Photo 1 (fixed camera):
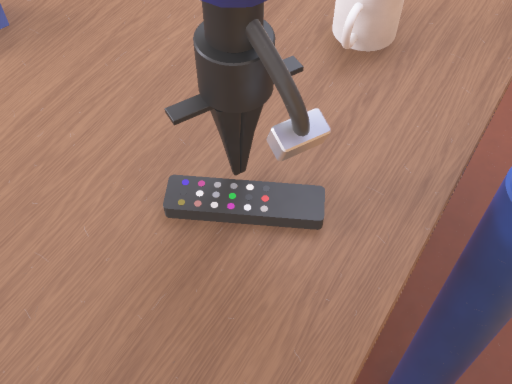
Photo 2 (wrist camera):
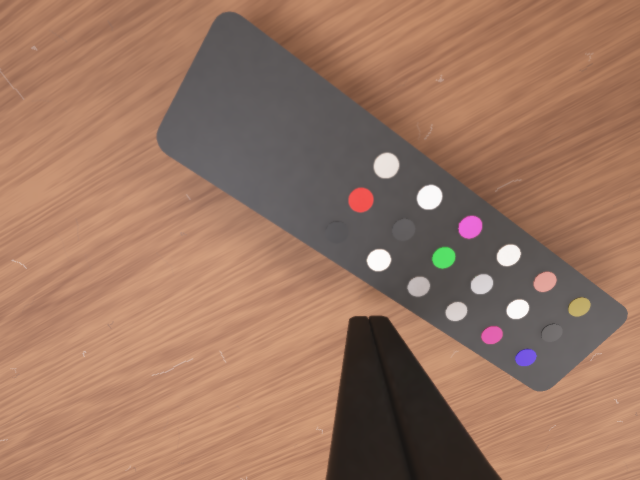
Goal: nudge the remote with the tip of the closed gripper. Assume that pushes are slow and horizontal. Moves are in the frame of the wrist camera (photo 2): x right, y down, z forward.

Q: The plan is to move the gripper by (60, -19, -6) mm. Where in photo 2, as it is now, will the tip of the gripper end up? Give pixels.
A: (551, 267)

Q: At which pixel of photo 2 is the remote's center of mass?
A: (407, 228)

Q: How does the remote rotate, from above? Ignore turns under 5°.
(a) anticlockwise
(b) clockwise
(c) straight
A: a
